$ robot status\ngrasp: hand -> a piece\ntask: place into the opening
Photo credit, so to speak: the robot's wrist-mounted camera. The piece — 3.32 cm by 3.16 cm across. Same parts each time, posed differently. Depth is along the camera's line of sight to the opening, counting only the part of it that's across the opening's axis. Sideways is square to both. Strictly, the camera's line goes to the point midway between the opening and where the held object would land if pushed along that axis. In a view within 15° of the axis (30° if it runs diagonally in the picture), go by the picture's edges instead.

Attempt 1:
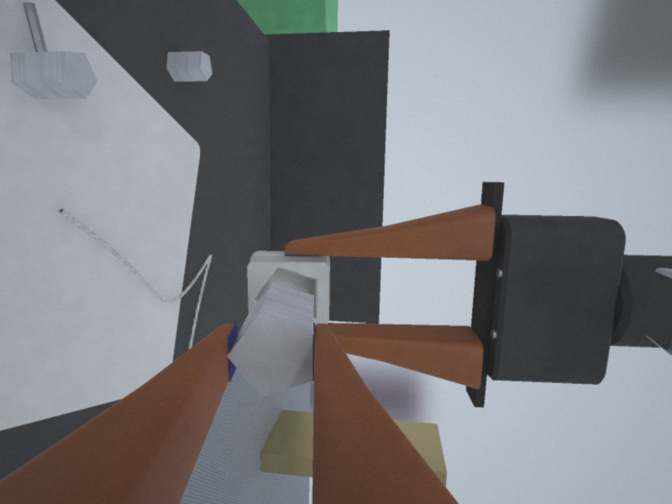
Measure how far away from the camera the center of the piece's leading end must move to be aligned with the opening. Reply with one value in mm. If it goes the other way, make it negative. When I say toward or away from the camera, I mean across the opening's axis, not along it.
0.0
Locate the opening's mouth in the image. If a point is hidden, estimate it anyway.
[288, 299]
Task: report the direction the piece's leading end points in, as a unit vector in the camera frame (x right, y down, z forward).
[-0.05, -0.18, 0.98]

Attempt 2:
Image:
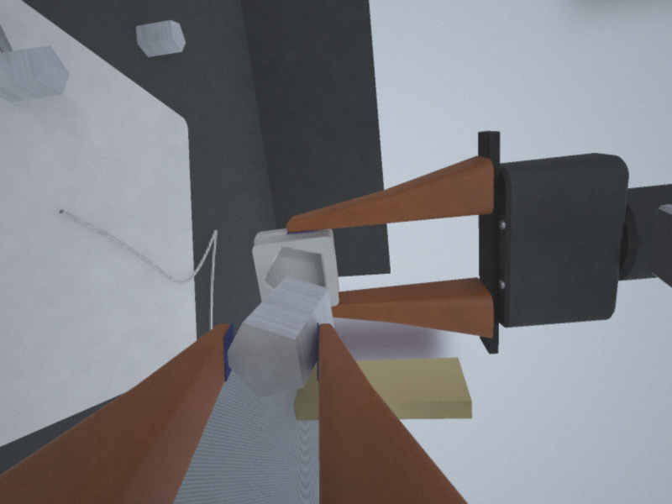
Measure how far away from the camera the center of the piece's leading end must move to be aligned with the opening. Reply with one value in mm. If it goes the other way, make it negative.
-2.6
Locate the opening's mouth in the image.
[296, 276]
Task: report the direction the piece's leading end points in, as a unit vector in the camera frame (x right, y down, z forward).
[0.26, -0.33, 0.91]

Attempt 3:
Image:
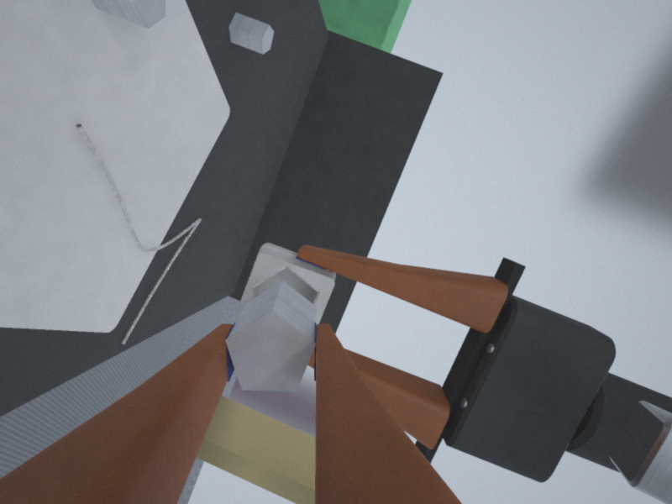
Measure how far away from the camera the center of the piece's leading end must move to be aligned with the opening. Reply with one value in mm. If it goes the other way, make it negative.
-0.1
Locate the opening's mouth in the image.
[284, 301]
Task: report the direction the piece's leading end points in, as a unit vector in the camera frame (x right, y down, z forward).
[-0.05, -0.19, 0.98]

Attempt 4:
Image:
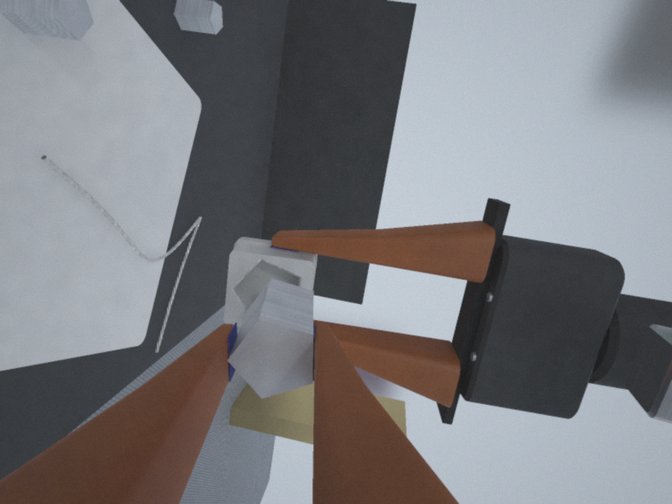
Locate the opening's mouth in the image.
[268, 293]
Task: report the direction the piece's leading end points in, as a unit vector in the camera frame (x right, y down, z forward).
[-0.05, -0.28, 0.96]

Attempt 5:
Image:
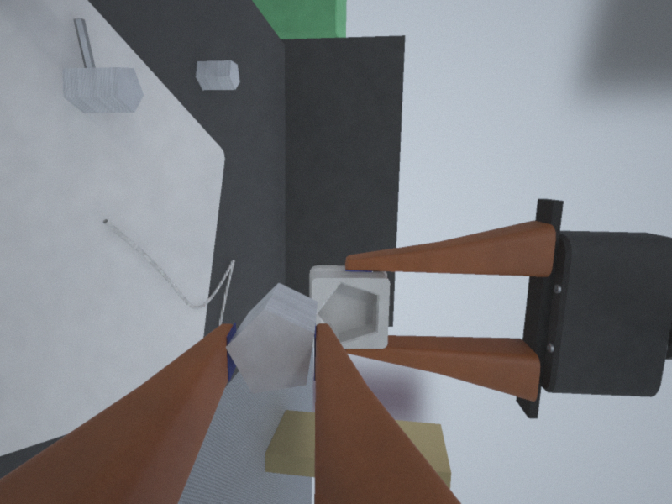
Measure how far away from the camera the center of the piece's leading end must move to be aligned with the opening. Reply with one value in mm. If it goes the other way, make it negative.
9.1
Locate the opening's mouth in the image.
[350, 314]
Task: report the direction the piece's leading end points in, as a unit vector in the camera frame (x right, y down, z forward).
[-0.02, -0.15, 0.99]

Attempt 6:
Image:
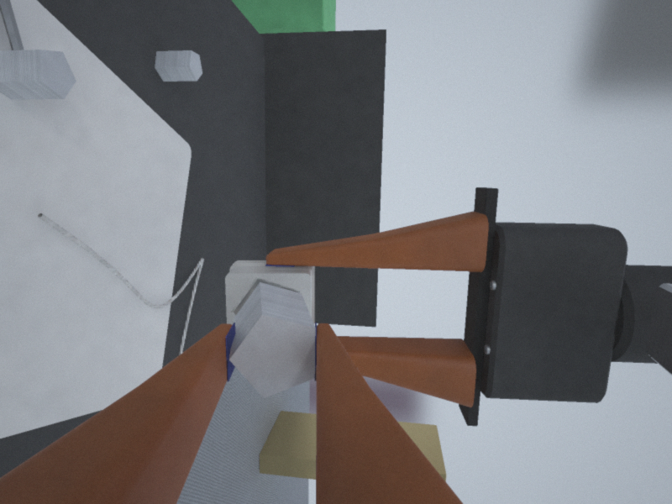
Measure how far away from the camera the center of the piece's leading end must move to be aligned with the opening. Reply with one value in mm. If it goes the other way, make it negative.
4.1
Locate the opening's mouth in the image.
[269, 312]
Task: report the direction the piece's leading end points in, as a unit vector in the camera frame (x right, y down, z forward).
[-0.20, -0.20, 0.96]

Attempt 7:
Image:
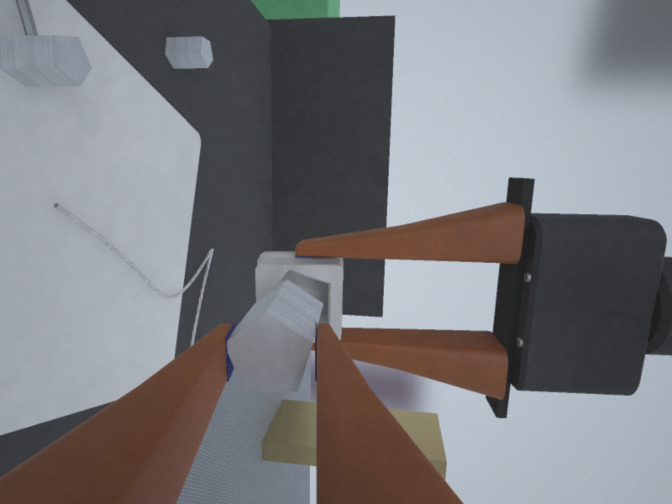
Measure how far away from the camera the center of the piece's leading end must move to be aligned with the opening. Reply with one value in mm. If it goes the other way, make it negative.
-1.8
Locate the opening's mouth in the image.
[299, 304]
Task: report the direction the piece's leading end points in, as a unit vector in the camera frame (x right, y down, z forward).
[0.06, -0.21, 0.98]

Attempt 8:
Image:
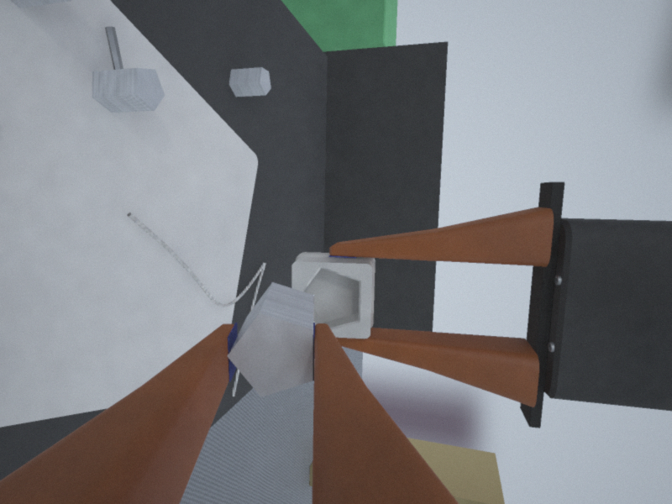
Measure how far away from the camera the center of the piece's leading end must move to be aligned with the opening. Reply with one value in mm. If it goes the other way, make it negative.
-10.3
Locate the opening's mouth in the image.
[331, 300]
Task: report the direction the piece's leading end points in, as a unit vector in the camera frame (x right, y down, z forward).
[-0.05, -0.18, 0.98]
